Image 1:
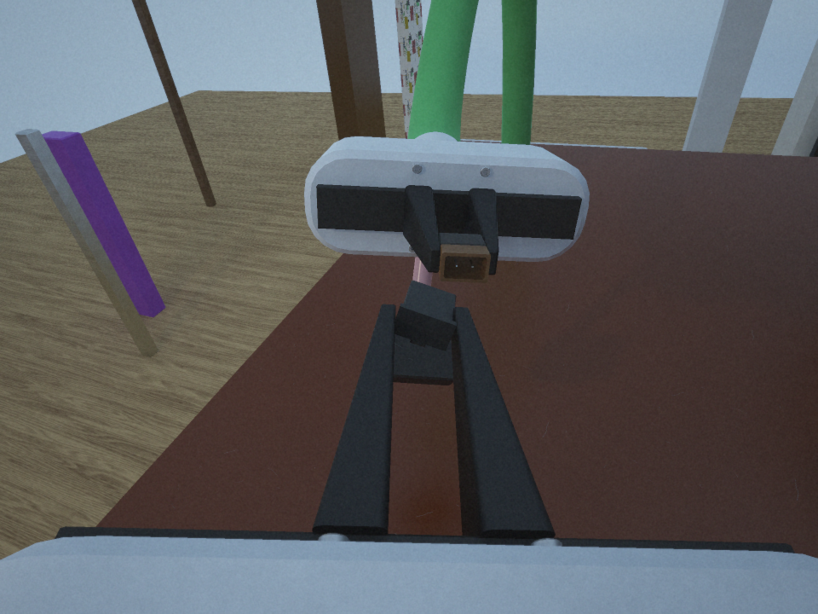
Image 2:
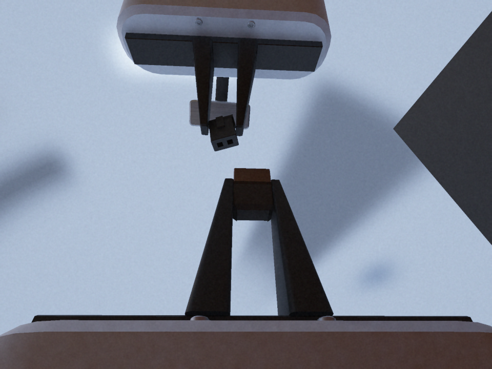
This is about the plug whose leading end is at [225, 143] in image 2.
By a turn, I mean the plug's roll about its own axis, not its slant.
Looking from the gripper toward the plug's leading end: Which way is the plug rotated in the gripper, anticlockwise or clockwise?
Clockwise
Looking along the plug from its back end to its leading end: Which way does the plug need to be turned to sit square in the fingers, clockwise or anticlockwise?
Anticlockwise
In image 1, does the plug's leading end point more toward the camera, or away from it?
Away
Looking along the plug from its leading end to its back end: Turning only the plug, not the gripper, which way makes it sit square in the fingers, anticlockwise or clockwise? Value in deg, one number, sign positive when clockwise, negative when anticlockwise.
+15
